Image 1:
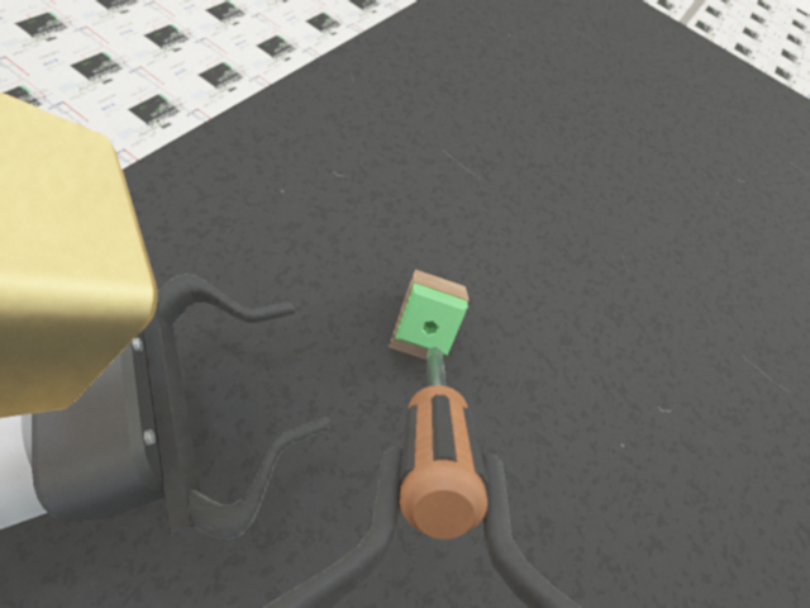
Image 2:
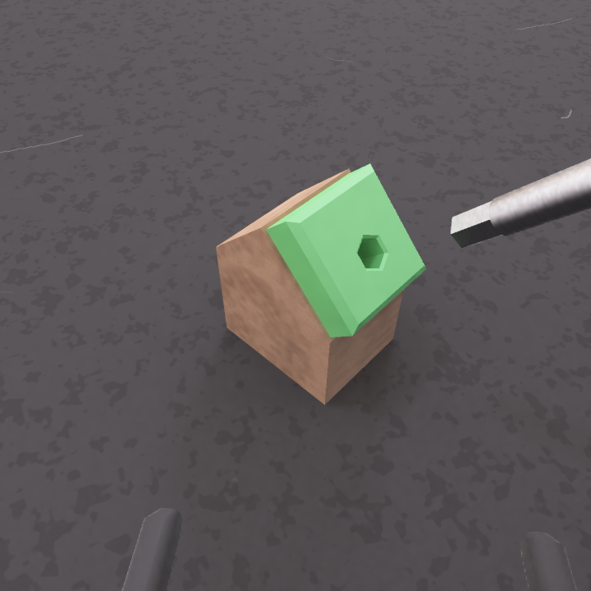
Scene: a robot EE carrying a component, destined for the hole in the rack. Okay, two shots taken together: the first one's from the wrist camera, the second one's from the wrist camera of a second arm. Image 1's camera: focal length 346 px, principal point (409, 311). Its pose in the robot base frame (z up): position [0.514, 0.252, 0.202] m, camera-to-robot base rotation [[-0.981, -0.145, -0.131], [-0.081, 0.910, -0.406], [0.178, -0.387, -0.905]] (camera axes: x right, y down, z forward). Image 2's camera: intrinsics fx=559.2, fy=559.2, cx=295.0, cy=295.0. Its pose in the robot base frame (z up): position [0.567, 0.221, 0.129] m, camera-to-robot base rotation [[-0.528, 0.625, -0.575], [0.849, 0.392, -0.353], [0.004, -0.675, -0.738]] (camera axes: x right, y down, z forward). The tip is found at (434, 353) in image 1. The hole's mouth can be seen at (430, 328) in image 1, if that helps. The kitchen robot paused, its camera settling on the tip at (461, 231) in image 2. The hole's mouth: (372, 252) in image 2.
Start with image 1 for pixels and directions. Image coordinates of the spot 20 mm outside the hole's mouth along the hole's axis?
(429, 346)

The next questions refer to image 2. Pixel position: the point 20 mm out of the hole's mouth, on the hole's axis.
(439, 235)

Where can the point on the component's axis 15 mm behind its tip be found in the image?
(526, 207)

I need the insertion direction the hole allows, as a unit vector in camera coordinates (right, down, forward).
[-0.53, 0.10, 0.84]

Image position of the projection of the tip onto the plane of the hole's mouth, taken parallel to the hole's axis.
(383, 251)

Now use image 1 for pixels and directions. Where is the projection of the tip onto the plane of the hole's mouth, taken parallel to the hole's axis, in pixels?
(434, 332)

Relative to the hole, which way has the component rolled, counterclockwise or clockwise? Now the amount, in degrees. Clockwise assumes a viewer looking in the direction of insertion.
10 deg counterclockwise

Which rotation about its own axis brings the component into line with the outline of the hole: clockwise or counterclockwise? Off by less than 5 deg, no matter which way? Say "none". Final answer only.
clockwise

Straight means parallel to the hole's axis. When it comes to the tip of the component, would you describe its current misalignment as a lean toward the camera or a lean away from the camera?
Away

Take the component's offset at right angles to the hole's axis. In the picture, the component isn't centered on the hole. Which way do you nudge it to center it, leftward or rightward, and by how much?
Leftward, 2 mm

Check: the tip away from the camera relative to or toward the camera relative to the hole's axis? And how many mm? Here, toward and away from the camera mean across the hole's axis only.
2 mm away

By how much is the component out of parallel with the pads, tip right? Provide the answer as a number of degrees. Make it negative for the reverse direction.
-3

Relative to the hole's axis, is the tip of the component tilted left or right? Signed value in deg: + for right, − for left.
-1

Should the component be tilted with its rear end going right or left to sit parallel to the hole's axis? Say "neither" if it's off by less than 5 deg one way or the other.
neither

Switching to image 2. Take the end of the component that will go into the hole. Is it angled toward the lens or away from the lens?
Away from the lens

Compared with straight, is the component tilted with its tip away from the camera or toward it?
It's tilted with its tip away from the camera.
